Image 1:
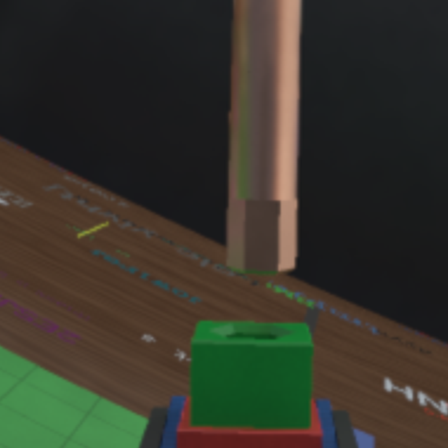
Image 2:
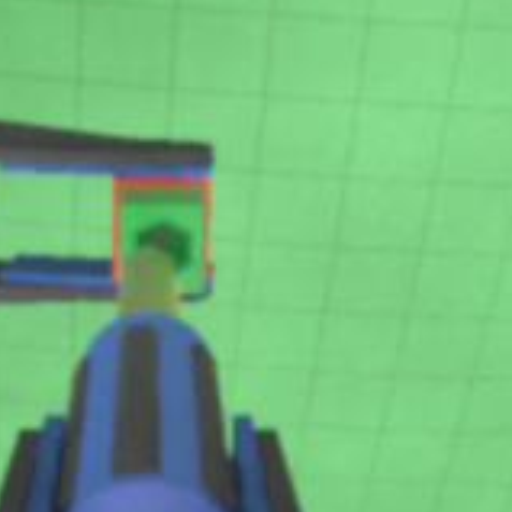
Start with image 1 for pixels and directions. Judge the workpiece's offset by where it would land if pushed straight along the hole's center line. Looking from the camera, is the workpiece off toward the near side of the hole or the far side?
Near side
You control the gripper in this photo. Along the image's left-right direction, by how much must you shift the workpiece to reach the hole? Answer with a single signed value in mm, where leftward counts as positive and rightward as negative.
+1.0 mm
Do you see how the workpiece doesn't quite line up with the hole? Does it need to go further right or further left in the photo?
It needs to go further left.
